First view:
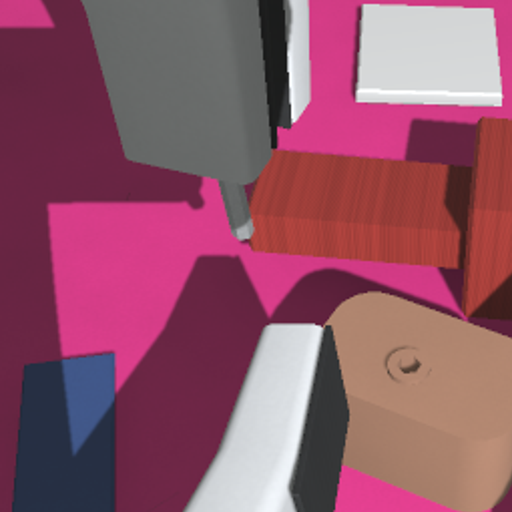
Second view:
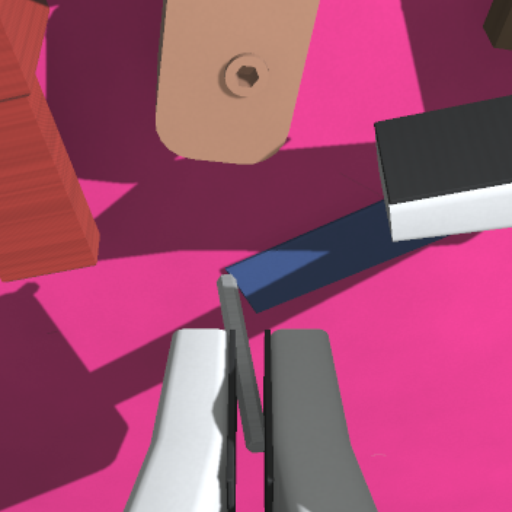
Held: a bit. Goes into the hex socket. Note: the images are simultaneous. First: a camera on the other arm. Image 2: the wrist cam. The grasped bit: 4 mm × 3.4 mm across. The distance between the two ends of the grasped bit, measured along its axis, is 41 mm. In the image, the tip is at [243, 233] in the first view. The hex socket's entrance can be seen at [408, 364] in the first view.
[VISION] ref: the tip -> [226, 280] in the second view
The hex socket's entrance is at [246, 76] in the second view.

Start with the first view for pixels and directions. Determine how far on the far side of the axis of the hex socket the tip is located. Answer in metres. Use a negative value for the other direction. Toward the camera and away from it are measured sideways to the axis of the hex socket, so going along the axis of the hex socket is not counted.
0.0172

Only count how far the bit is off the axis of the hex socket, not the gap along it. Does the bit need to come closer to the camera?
Yes.

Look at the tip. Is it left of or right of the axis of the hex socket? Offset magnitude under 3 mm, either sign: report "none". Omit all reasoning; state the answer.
left

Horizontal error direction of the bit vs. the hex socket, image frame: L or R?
L

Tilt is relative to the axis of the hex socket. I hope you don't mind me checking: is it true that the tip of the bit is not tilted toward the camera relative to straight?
Yes
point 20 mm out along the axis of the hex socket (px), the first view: [409, 288]
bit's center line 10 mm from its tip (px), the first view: [233, 192]
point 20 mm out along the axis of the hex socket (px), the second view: [252, 136]
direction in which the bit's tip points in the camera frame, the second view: [-0.11, -0.75, 0.65]
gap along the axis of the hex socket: 0.0194 m
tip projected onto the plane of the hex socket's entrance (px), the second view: [222, 219]
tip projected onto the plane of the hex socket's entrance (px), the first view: [255, 308]
